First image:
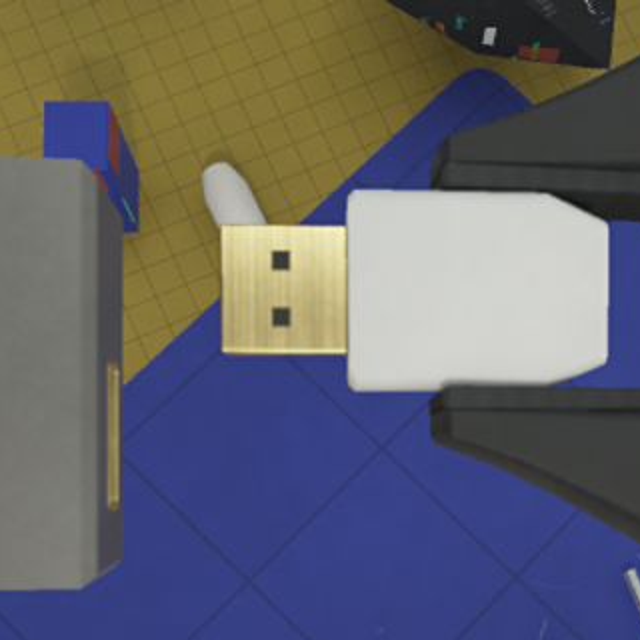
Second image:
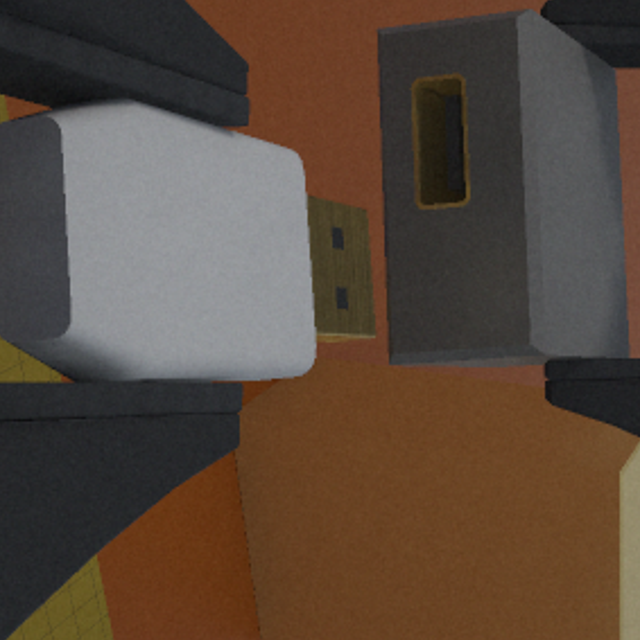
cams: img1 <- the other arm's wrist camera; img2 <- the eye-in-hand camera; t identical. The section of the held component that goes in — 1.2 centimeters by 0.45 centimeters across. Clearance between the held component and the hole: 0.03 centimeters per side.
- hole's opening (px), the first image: (113, 435)
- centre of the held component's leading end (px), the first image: (222, 291)
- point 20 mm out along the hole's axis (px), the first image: (334, 437)
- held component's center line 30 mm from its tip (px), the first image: (530, 294)
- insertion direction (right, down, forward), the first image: [-0.99, 0.00, -0.14]
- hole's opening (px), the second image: (440, 141)
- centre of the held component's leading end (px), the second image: (350, 275)
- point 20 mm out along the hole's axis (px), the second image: (321, 95)
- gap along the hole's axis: 9.4 mm
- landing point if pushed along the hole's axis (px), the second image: (404, 283)
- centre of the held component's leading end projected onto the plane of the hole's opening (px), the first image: (120, 288)

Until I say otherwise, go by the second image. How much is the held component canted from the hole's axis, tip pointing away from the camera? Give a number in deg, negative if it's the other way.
2.5

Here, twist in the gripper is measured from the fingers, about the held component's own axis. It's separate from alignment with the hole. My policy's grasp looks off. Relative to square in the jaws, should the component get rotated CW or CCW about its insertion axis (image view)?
CW

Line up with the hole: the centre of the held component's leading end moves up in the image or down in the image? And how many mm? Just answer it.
up, 14.7 mm

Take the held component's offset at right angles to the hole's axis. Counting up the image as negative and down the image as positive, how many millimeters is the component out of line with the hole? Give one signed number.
+14.7 mm

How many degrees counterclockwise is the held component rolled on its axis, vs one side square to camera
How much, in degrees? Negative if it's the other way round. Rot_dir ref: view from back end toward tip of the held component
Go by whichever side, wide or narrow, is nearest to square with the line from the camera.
13.6

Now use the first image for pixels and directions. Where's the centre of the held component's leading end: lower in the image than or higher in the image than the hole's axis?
higher

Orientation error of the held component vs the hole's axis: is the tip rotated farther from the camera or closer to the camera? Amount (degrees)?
farther, 2.3°
